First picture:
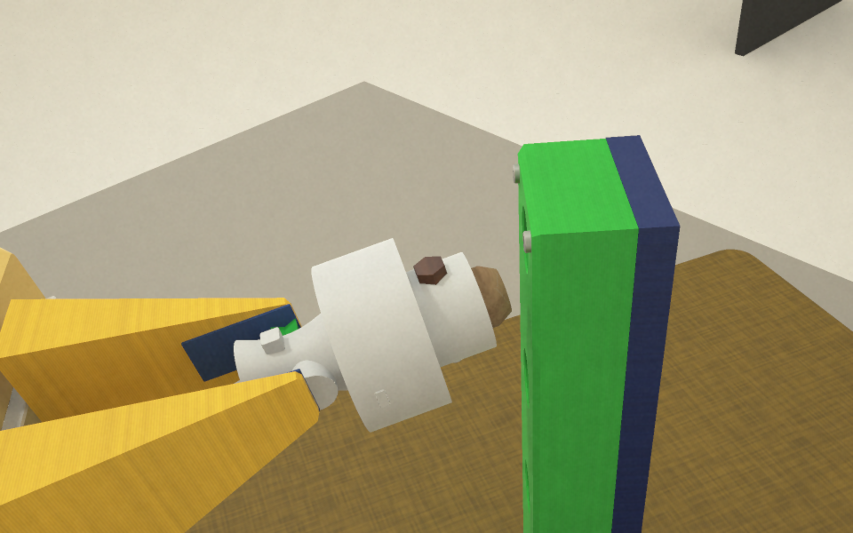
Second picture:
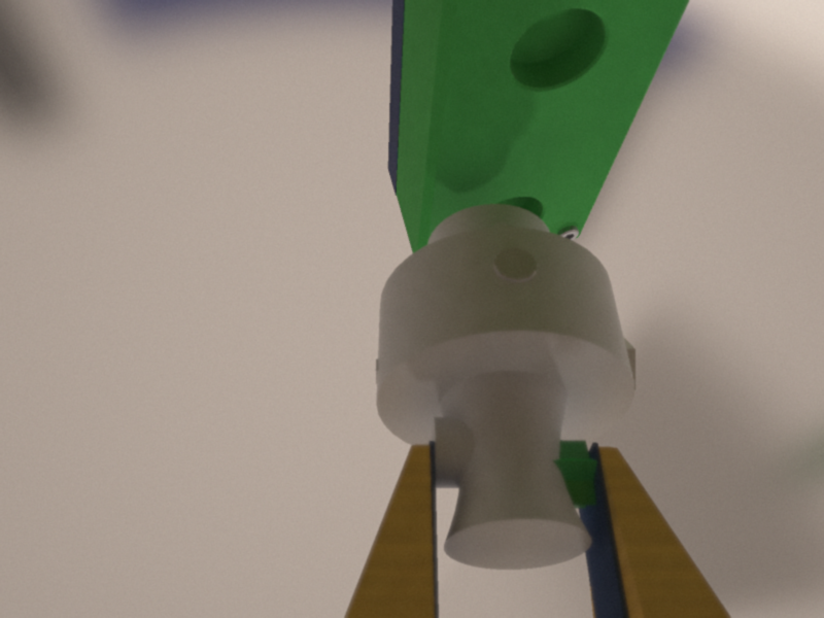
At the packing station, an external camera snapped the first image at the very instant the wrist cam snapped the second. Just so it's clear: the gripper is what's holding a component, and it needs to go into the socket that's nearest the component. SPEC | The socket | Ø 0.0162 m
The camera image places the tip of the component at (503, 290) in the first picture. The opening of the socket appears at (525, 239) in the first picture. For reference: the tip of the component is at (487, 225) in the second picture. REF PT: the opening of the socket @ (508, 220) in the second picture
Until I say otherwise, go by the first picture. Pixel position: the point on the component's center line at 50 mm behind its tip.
(311, 359)
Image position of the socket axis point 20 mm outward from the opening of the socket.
(444, 244)
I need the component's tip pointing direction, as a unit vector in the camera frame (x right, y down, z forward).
[0.94, -0.34, 0.03]
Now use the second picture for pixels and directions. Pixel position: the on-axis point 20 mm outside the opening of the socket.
(536, 297)
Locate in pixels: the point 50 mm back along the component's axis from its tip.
(507, 448)
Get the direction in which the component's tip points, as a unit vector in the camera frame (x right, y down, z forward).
[0.00, -0.78, 0.62]
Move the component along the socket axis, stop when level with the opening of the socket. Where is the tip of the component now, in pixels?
(478, 202)
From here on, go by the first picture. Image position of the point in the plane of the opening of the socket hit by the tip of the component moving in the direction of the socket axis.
(528, 288)
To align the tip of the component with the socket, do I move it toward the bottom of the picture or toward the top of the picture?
Up
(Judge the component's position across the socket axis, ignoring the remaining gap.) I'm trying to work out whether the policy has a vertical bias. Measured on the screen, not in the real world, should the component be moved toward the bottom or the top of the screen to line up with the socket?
Top
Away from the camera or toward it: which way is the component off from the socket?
toward
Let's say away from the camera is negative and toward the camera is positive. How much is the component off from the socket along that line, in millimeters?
+1.3 mm
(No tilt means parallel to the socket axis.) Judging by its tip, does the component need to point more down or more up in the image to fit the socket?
down
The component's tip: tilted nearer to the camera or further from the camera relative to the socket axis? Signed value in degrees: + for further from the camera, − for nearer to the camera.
+5
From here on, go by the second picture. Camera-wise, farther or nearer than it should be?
Nearer
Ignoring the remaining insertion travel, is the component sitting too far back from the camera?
No.
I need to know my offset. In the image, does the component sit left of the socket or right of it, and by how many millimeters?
Left of it, 4.7 mm
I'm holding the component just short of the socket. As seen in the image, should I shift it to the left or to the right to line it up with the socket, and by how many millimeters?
To the right, 4.7 mm
